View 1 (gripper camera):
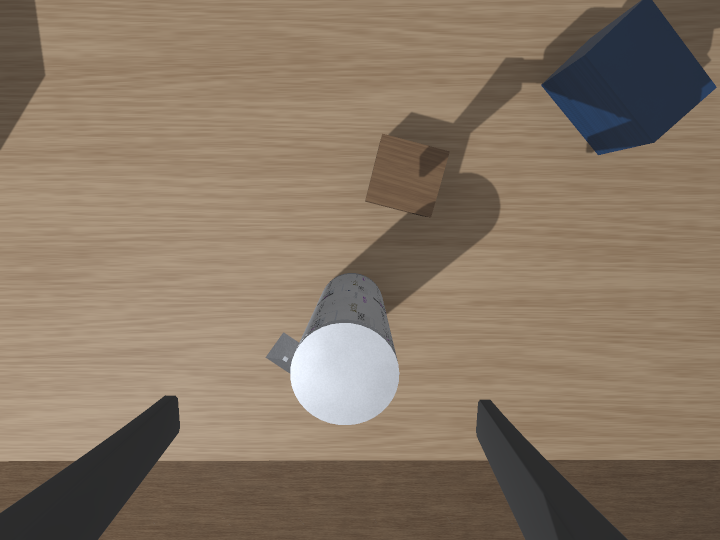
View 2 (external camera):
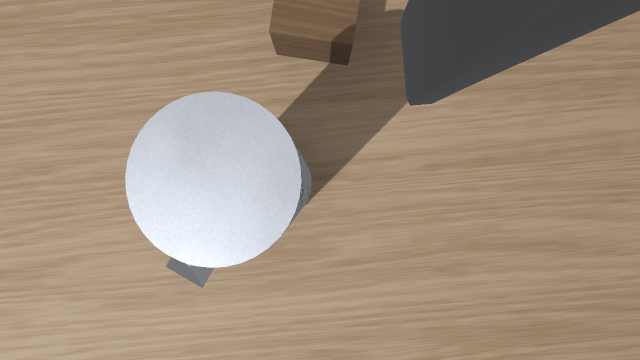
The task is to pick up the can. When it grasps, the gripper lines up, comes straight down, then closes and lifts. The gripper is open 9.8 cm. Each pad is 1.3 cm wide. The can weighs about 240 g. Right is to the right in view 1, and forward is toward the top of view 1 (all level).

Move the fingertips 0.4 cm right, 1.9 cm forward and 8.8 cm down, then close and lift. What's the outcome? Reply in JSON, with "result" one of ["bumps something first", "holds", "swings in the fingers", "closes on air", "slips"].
{"result": "slips"}
